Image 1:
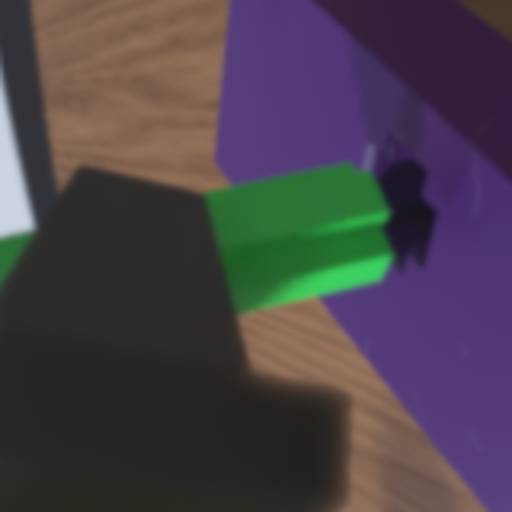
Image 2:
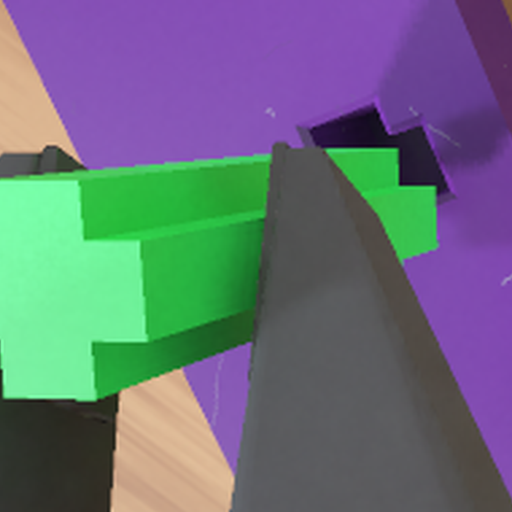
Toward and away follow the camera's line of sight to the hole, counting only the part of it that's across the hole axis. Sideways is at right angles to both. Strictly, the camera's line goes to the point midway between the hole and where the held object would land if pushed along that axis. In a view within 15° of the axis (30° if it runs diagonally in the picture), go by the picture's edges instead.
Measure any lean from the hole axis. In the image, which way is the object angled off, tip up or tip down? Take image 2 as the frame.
Tip down
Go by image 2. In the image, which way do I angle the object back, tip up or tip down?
Tip up
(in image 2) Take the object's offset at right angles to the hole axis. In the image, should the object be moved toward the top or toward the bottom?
Top
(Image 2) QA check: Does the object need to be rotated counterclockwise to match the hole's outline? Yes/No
Yes
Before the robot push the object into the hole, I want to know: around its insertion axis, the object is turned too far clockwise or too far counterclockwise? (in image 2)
Too far clockwise
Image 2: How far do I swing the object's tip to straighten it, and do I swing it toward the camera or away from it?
4°, away from the camera
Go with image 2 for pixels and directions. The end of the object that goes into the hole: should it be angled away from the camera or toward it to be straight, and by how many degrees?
Away from the camera, 4°
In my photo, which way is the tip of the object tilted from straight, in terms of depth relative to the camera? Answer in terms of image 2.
Toward the camera
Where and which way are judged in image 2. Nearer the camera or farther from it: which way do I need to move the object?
Farther from it.
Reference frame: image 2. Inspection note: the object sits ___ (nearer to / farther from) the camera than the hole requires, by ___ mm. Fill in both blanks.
Nearer to, 1.0 mm
